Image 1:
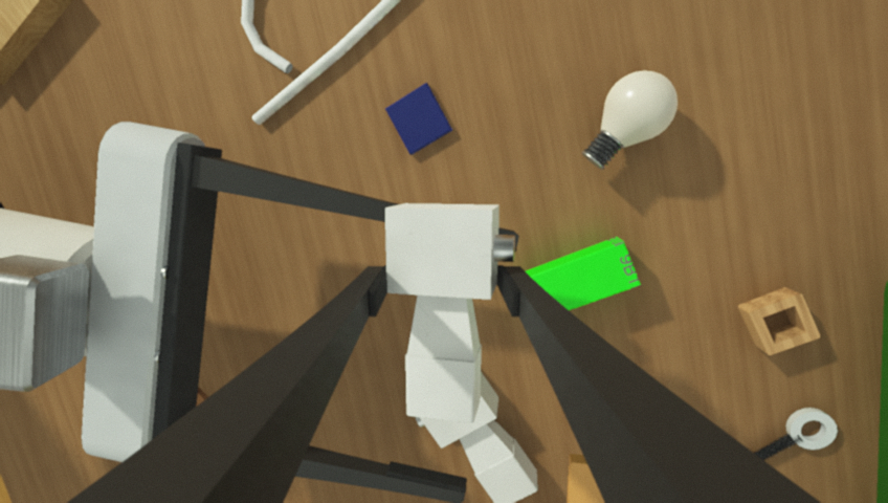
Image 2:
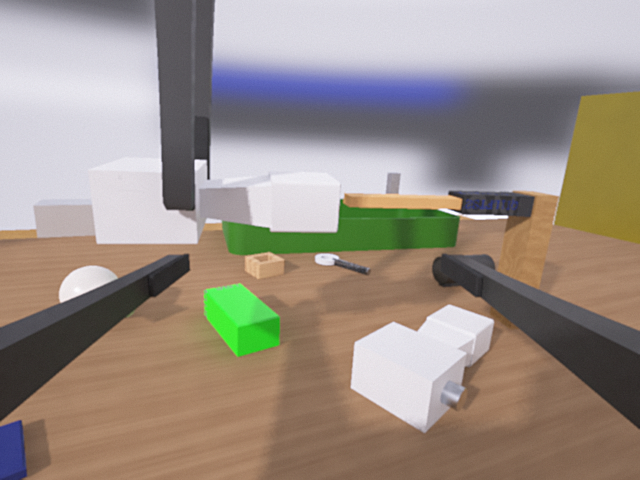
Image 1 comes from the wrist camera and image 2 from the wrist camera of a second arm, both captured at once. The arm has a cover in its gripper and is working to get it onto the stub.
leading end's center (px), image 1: (444, 407)
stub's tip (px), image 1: (587, 459)
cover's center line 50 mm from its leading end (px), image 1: (444, 263)
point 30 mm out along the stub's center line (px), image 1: (592, 378)
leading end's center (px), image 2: (331, 201)
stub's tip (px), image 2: (346, 199)
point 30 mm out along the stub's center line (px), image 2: (283, 198)
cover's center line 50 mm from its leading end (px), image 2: (176, 197)
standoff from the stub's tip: 18.6 mm
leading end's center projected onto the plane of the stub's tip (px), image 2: (383, 202)
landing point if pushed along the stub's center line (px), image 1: (444, 456)

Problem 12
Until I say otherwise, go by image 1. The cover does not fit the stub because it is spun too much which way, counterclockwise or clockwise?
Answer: clockwise

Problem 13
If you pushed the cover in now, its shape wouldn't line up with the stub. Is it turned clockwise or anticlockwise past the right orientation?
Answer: It's turned clockwise past it.

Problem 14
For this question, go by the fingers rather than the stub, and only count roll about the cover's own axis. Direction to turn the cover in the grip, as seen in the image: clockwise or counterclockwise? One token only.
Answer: counterclockwise

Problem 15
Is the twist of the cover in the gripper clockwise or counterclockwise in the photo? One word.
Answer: clockwise

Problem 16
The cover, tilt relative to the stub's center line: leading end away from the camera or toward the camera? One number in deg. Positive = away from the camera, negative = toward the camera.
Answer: 0

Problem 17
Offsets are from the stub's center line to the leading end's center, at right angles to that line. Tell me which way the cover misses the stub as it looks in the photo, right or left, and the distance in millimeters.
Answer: Left, 48.8 millimeters

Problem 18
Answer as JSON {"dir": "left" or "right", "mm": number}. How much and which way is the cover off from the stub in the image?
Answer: {"dir": "left", "mm": 48.8}

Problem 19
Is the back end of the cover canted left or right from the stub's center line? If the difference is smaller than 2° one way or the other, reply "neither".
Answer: neither

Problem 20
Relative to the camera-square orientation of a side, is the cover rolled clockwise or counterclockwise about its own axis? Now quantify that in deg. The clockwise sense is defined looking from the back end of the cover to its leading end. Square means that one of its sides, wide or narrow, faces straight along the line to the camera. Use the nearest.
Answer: clockwise, 13°

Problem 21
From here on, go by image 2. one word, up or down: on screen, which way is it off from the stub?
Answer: down

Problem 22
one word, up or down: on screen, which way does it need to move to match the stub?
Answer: up
